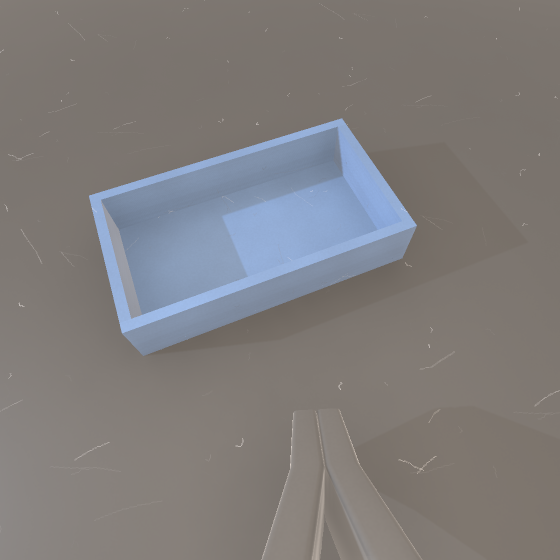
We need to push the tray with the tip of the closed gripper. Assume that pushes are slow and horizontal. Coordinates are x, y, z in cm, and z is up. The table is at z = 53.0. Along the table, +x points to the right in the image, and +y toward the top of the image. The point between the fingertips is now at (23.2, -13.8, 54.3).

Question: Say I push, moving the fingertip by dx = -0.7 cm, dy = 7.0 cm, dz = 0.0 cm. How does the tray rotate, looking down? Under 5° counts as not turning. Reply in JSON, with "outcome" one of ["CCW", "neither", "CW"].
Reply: {"outcome": "CCW"}
